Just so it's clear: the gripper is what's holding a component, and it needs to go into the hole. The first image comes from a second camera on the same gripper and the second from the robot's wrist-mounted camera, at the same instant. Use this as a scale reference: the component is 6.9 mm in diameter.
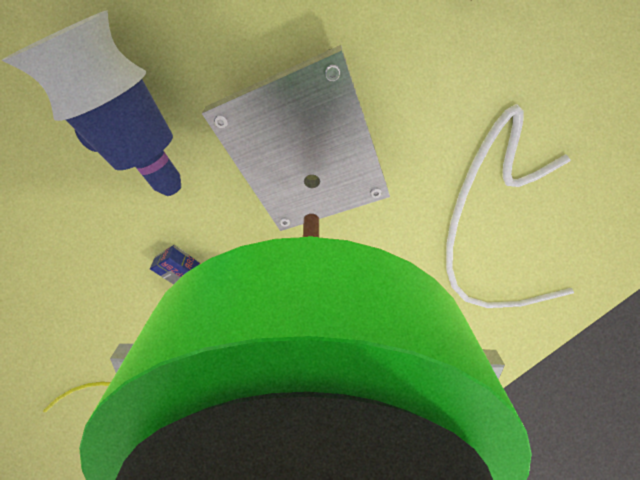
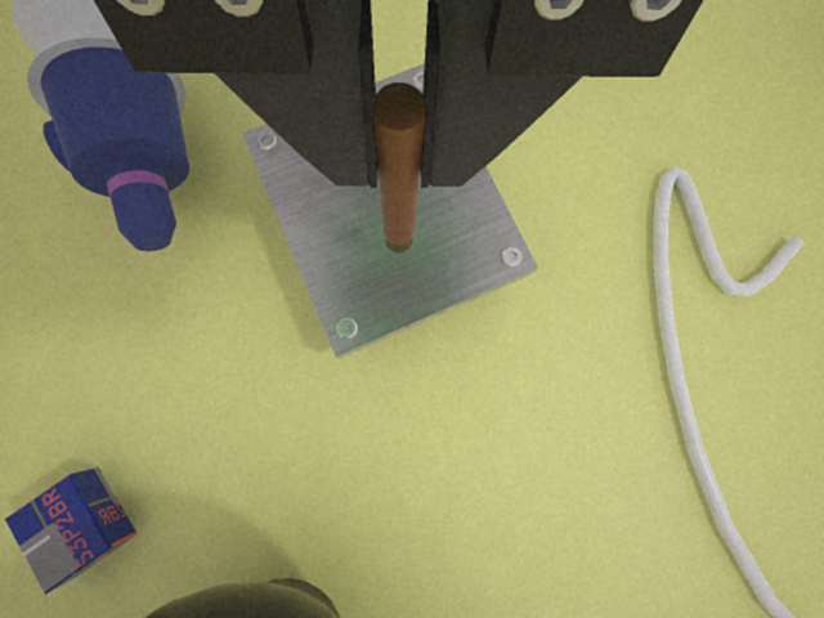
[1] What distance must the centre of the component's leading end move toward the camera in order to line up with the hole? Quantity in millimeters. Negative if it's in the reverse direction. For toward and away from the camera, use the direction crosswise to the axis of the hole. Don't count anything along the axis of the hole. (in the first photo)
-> 5.4
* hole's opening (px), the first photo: [311, 181]
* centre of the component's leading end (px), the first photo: [311, 219]
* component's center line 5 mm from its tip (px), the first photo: [311, 227]
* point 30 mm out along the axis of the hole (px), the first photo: [311, 225]
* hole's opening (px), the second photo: [398, 239]
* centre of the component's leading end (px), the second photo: [399, 230]
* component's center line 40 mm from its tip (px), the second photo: [399, 120]
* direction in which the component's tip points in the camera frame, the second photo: [-0.01, 0.18, 0.98]
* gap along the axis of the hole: 20.4 mm
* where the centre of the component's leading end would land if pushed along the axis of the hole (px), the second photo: [399, 258]
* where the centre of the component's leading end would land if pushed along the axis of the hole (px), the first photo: [311, 191]
